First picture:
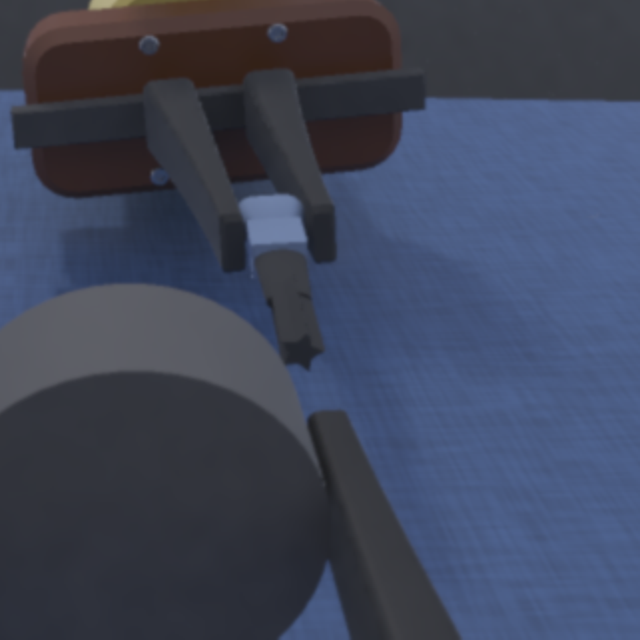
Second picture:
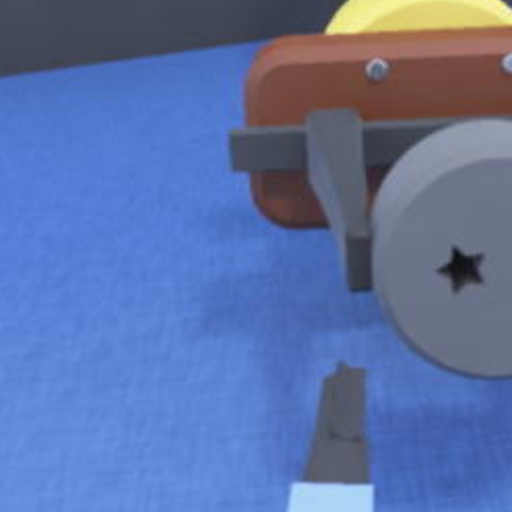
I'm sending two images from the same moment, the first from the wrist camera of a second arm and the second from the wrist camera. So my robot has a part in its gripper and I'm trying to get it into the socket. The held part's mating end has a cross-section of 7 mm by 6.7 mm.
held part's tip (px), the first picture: [301, 352]
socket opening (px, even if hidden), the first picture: [176, 424]
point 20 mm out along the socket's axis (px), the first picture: [165, 332]
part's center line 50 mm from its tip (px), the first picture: [269, 214]
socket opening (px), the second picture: [462, 270]
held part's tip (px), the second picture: [346, 378]
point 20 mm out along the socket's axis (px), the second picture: [477, 319]
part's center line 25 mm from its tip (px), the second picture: [335, 481]
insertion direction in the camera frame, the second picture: [-0.01, -0.25, 0.97]
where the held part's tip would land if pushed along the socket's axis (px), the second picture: [345, 315]
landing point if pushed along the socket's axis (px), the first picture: [337, 461]

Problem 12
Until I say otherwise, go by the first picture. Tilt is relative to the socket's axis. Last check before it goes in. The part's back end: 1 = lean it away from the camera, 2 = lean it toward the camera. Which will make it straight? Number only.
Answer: 2

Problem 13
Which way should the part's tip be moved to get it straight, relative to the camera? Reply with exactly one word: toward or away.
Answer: away

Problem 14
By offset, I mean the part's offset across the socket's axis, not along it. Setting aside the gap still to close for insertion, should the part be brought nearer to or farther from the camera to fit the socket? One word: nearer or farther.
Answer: nearer

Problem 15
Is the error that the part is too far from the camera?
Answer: Yes

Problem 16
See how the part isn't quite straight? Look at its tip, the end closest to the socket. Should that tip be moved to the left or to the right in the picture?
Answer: Right

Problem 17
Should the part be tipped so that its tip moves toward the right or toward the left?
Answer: Its tip should move toward the right.

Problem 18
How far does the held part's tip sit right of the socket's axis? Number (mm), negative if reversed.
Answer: 19

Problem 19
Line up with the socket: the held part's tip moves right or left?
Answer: left

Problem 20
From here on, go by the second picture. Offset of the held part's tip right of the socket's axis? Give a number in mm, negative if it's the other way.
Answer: -21

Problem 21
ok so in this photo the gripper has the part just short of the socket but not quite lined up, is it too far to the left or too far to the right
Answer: too far to the left

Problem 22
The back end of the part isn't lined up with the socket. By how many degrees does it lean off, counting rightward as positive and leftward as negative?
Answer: -5°

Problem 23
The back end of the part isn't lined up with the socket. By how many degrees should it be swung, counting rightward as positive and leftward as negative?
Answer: +5°
